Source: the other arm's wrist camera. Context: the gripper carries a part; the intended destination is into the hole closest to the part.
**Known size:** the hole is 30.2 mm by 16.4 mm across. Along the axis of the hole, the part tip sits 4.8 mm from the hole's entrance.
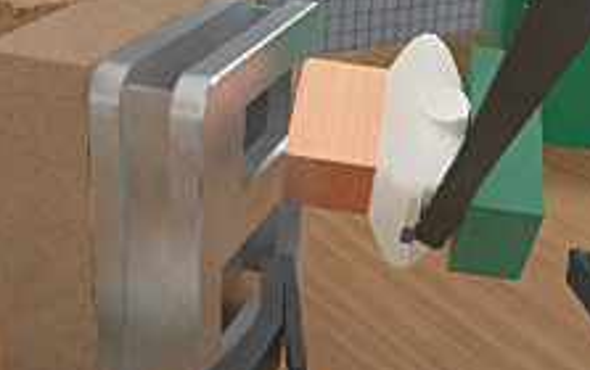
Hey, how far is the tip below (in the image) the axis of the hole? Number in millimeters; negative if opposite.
0
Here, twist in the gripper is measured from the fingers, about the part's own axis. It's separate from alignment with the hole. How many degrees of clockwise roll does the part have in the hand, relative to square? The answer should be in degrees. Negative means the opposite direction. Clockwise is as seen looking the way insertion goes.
-23
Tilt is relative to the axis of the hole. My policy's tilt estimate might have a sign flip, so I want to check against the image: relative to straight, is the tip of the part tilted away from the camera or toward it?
The tip is tilted toward the camera.
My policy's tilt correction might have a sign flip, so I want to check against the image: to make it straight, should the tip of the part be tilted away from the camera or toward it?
The tip should be tilted away from the camera.
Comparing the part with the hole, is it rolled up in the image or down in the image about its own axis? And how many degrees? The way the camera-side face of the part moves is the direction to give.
23 degrees down
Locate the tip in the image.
x=292, y=128
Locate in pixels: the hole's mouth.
x=271, y=123
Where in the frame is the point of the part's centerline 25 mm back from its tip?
x=411, y=145
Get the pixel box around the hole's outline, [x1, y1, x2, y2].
[243, 66, 296, 187]
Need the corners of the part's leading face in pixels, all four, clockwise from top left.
x=304, y=60, x=300, y=107, x=280, y=198, x=284, y=151
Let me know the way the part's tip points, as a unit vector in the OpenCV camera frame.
[-0.98, -0.15, 0.11]
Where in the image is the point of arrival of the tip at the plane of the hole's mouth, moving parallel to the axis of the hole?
x=271, y=124
